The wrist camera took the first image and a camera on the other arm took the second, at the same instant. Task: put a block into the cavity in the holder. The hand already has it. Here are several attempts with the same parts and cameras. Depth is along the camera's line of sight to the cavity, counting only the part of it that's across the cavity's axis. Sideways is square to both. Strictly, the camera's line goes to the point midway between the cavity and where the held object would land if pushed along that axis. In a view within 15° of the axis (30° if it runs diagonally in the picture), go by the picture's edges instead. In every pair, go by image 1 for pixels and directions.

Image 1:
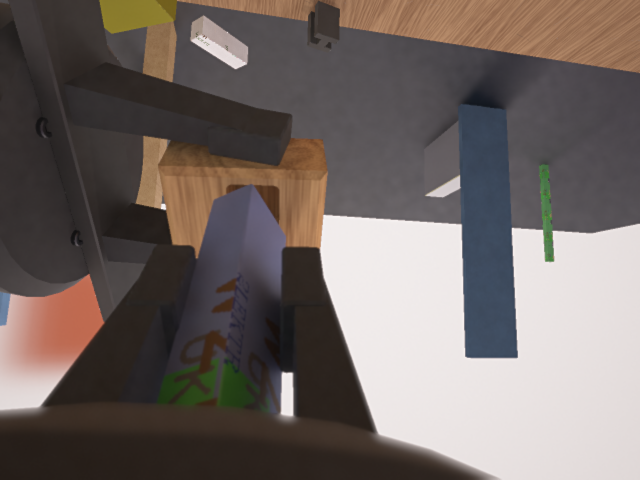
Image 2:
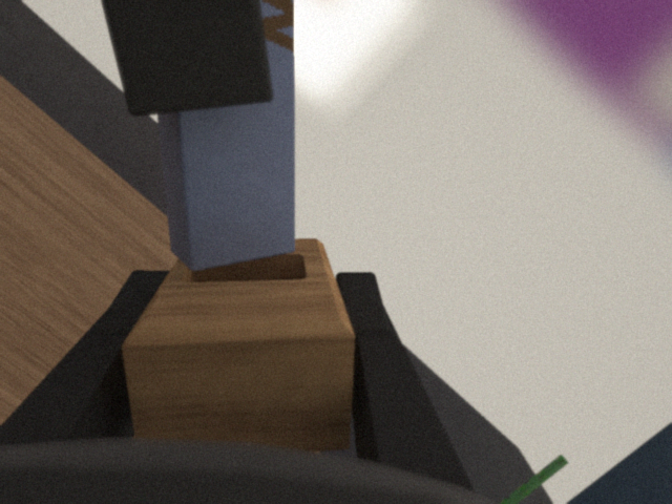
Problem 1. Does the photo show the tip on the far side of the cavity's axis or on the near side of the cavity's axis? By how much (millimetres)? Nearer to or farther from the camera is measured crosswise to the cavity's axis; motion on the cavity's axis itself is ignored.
2 mm to the near side

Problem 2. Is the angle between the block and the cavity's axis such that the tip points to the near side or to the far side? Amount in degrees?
0°

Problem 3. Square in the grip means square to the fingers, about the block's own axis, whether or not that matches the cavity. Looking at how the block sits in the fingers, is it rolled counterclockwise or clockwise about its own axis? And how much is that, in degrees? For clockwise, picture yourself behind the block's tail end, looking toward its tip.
28° counterclockwise

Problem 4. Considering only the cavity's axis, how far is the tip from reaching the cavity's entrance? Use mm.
3 mm

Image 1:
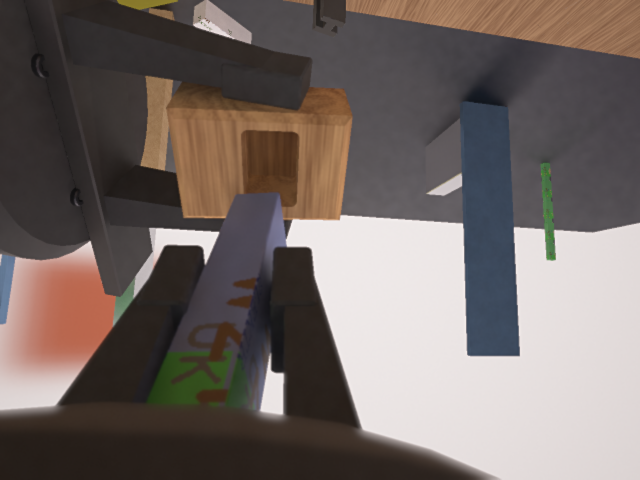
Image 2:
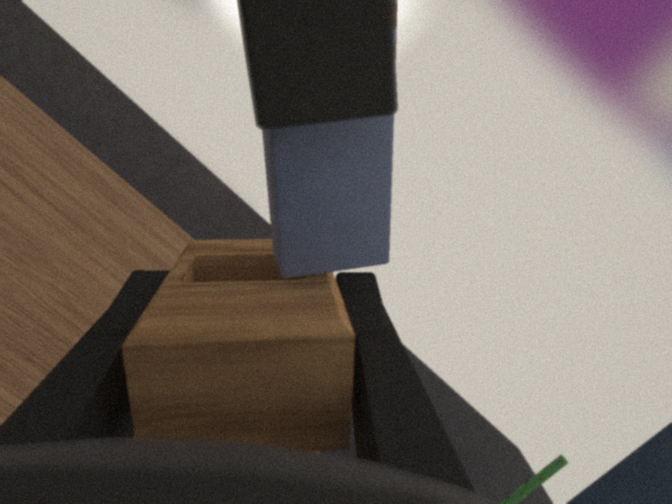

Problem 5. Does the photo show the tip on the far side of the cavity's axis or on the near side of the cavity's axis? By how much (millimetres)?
14 mm to the far side

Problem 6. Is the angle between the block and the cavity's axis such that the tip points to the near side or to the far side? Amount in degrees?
3° to the far side

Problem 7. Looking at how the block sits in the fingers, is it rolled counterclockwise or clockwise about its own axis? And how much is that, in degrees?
8° counterclockwise

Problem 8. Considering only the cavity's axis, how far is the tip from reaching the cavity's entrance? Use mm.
2 mm

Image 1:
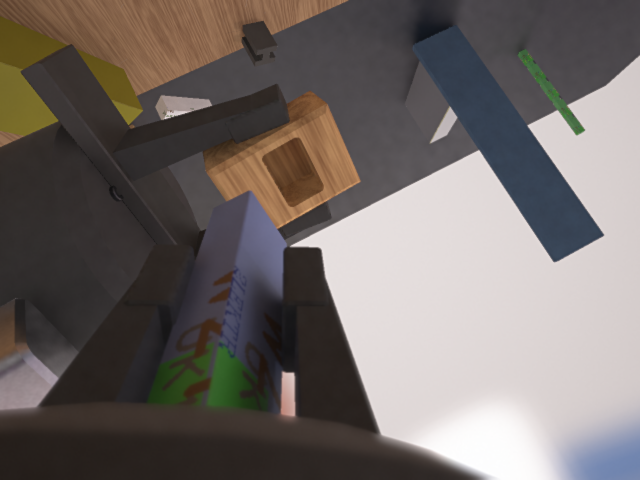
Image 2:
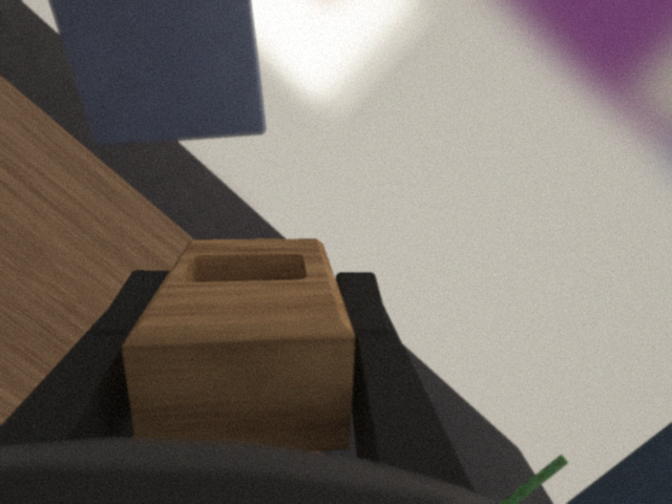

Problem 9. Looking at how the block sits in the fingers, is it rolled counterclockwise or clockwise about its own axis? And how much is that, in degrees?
30° counterclockwise

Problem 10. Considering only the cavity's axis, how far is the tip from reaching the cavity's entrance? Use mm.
24 mm

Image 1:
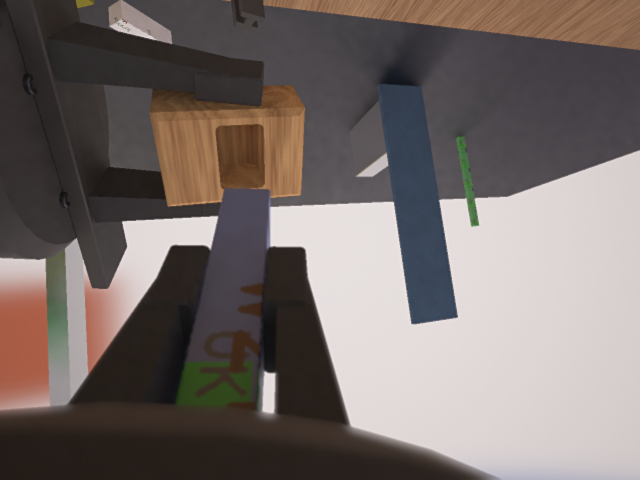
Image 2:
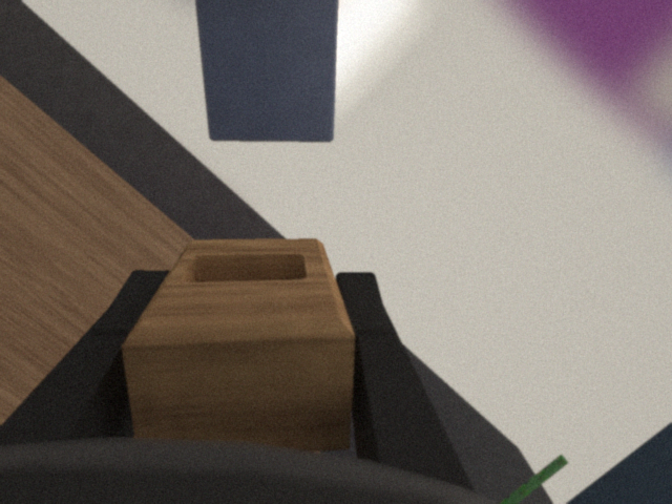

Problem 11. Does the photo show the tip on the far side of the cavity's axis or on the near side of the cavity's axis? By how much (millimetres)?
5 mm to the far side

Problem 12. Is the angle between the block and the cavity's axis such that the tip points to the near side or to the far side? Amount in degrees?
2° to the far side

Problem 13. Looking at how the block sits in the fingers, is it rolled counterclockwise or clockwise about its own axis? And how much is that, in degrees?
0°

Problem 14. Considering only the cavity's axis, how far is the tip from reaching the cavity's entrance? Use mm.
23 mm

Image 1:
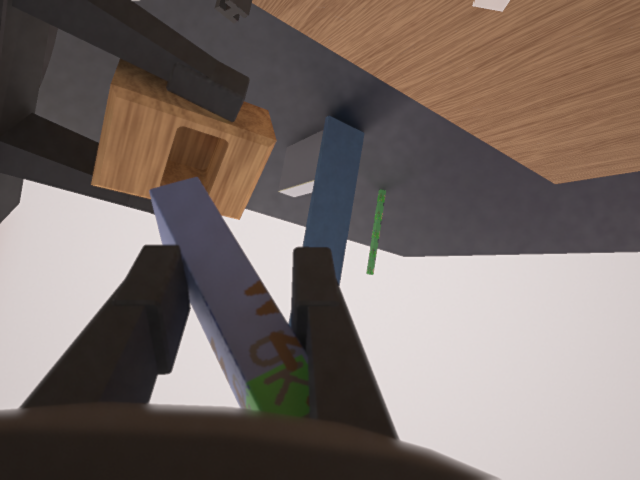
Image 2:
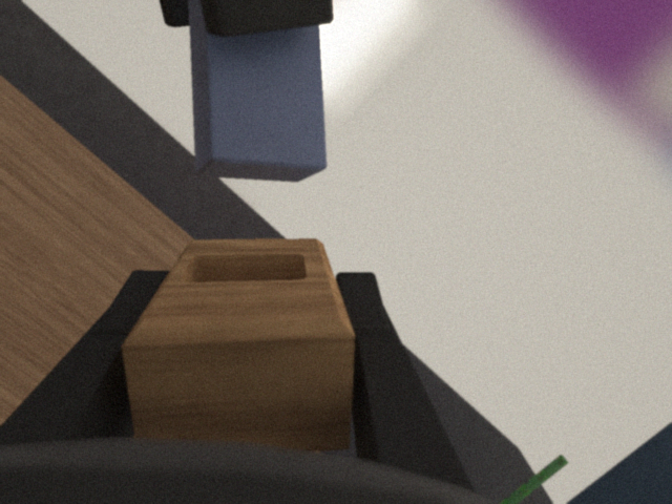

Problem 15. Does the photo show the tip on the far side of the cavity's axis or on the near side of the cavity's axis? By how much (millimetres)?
2 mm to the far side

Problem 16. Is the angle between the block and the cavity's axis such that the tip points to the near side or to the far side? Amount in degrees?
3° to the near side

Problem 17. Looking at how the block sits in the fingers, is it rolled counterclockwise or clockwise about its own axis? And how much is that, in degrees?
3° clockwise

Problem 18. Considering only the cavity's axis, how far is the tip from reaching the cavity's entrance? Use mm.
17 mm

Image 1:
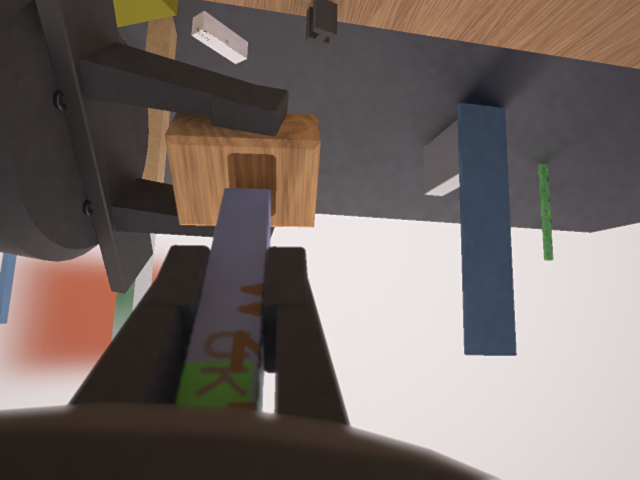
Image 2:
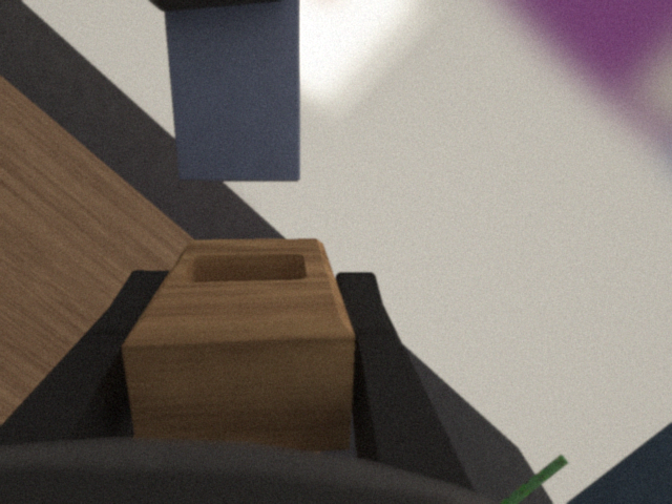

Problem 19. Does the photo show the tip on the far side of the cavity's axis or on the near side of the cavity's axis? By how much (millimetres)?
0 mm

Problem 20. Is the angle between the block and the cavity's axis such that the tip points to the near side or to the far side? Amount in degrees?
0°

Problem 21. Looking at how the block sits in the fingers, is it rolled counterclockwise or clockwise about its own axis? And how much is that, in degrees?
0°

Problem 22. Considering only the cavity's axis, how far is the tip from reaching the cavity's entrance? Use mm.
16 mm
